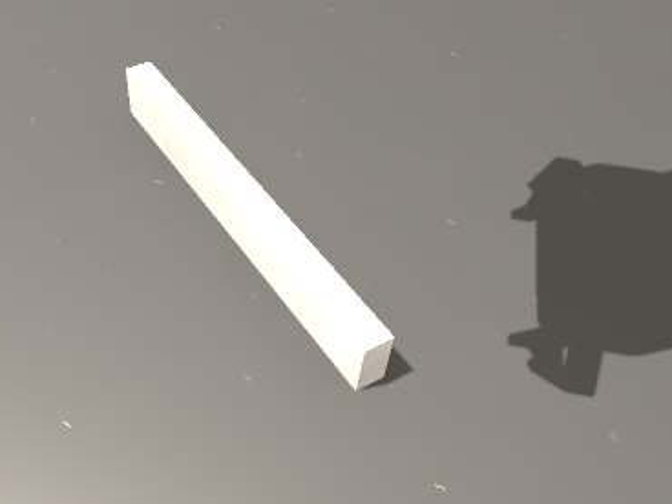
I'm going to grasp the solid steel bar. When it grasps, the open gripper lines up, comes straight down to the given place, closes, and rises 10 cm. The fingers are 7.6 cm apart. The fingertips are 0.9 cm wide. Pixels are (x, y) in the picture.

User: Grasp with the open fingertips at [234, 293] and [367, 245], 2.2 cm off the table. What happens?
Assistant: It swings in the fingers, since they grip too far from its center of mass.
